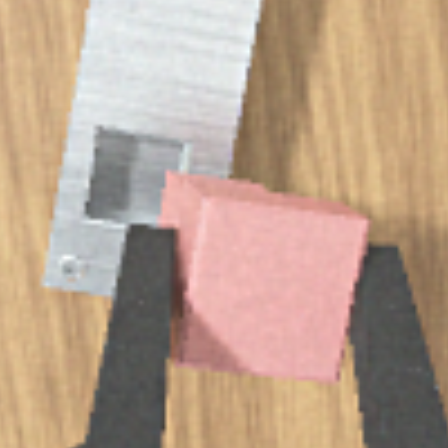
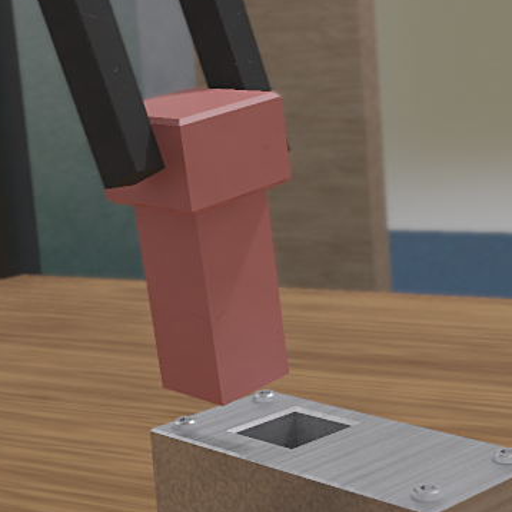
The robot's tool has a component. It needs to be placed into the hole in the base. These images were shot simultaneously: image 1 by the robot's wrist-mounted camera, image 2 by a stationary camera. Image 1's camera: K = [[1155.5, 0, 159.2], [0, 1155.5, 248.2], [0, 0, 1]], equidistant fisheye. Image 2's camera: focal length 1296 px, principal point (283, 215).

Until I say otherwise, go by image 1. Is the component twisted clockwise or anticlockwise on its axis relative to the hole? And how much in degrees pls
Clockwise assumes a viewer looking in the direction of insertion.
1 deg anticlockwise
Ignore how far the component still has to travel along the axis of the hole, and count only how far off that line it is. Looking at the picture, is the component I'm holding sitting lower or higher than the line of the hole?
lower
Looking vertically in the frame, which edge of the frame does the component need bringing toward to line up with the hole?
The top edge
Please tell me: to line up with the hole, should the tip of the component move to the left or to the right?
left
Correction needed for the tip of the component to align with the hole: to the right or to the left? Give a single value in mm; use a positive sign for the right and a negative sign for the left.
-14
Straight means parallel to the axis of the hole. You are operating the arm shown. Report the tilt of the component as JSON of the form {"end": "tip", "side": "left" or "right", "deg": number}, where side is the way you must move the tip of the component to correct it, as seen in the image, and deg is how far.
{"end": "tip", "side": "right", "deg": 7}
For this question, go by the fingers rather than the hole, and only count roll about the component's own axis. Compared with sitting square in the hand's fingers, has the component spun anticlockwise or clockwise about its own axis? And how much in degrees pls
4 deg clockwise
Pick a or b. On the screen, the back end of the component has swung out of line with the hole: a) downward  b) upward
b
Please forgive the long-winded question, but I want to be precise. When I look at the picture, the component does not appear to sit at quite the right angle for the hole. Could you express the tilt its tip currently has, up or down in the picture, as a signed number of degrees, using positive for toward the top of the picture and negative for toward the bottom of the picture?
-2°
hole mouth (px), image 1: (135, 182)
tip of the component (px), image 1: (206, 223)
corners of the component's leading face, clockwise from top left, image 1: (167, 170), (259, 183), (243, 274), (152, 263)
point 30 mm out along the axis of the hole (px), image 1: (134, 211)
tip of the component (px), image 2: (225, 380)
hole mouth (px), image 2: (293, 426)
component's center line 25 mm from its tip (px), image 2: (209, 263)
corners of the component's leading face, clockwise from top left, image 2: (162, 387), (228, 356), (289, 373), (223, 406)
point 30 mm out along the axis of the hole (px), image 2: (283, 286)
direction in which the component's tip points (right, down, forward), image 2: [0.12, 0.96, 0.26]
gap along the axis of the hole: 13 mm
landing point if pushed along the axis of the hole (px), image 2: (230, 442)
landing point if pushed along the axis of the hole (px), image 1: (202, 210)
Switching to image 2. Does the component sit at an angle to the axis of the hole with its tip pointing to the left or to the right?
right
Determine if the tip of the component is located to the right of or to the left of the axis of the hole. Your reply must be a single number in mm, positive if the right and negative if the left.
-13
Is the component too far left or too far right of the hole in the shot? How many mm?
Left, 13 mm
